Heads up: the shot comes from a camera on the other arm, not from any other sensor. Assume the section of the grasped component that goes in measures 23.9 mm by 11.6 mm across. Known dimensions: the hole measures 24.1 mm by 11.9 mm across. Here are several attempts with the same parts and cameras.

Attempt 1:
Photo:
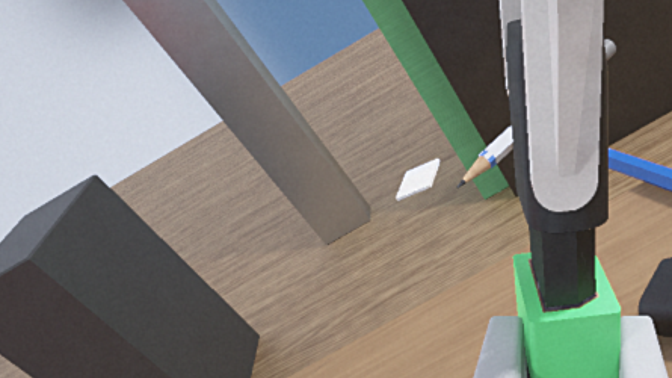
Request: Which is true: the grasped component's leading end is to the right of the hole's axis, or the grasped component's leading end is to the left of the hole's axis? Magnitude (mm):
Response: 0.0 mm
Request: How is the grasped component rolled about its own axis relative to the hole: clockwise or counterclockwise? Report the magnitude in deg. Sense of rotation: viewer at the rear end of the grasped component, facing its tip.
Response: 0°
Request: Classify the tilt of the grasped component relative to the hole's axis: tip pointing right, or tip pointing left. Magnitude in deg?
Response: 0°
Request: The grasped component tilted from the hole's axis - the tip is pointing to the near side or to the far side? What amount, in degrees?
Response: 0°
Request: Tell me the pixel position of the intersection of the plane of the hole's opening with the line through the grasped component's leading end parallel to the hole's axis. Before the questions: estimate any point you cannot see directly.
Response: (563, 281)

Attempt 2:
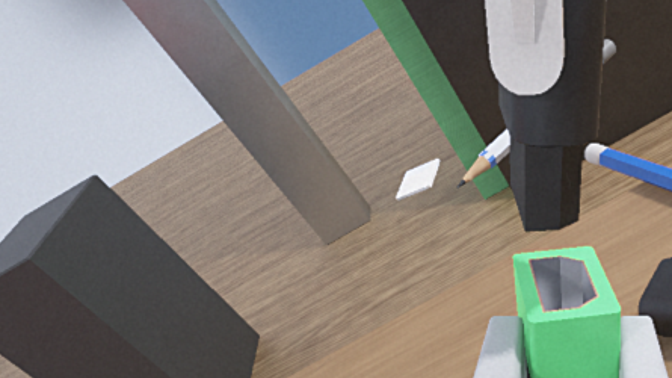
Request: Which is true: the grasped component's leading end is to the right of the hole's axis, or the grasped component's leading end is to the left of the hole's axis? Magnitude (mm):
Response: left, 3.3 mm
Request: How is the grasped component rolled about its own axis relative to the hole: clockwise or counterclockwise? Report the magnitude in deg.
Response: counterclockwise, 1°
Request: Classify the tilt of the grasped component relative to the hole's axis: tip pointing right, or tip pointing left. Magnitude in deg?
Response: left, 4°
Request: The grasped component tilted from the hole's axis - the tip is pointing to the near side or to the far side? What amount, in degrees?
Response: far side, 2°
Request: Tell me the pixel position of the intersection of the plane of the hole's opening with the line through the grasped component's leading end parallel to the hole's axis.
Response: (548, 282)

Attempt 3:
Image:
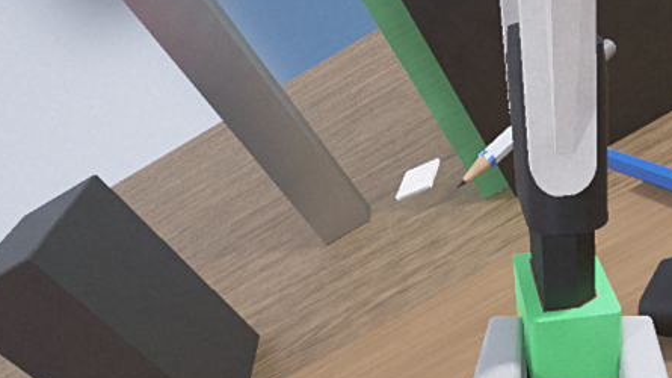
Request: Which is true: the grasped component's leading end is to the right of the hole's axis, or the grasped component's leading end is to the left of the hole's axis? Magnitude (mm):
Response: 0.0 mm
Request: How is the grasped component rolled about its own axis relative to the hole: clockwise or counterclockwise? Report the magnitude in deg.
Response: 0°
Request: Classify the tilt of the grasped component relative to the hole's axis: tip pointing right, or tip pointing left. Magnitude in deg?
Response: 0°
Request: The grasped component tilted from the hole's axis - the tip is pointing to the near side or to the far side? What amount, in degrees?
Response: 0°
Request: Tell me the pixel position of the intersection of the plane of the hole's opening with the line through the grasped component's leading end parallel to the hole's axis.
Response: (563, 281)

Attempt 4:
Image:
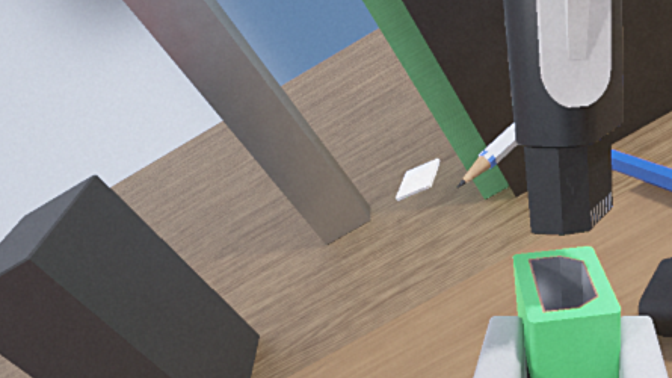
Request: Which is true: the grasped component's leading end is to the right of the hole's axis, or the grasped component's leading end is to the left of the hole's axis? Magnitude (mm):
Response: right, 3.4 mm
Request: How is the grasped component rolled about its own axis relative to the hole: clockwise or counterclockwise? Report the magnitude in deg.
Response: clockwise, 29°
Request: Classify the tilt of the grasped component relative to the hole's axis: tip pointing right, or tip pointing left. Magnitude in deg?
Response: right, 1°
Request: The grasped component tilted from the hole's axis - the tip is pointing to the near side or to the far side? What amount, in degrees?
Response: near side, 7°
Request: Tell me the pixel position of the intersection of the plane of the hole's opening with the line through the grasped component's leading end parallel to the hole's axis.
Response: (578, 278)

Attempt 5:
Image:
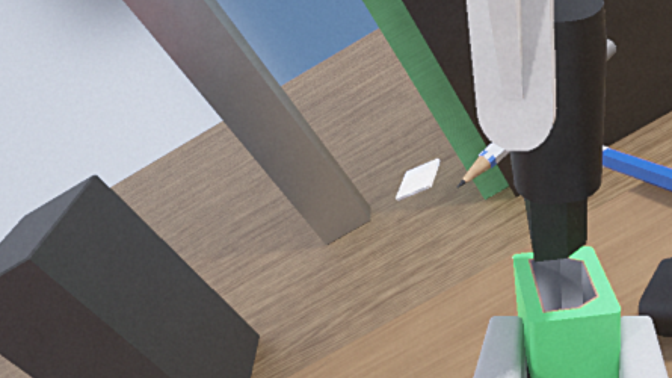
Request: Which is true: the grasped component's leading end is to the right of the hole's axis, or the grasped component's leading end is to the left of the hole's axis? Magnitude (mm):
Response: left, 1.4 mm
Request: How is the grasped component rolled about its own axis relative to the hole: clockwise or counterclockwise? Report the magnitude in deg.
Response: clockwise, 2°
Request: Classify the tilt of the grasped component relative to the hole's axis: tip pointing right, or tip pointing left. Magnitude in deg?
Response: left, 1°
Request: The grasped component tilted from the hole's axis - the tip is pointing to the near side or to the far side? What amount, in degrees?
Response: far side, 19°
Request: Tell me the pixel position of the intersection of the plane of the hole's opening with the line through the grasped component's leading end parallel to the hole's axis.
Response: (557, 277)
